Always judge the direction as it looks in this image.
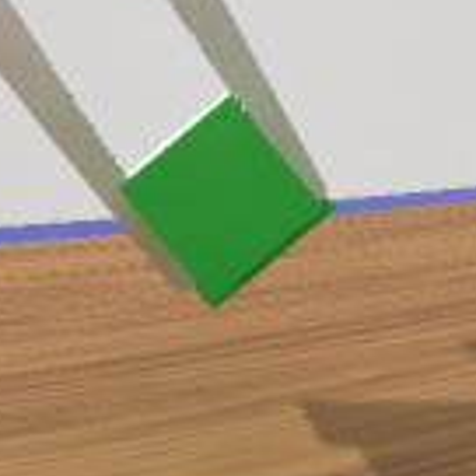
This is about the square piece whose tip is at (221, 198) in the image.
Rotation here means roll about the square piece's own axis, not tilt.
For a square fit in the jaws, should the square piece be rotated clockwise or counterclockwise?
clockwise
